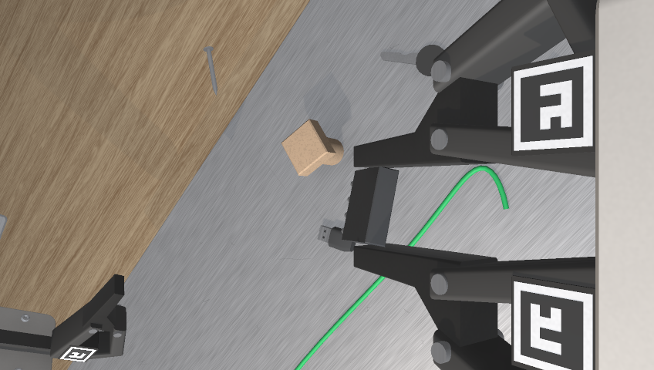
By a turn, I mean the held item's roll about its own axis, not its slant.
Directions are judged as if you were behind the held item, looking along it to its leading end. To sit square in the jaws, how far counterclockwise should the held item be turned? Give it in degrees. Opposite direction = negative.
12.8

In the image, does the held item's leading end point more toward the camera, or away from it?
away
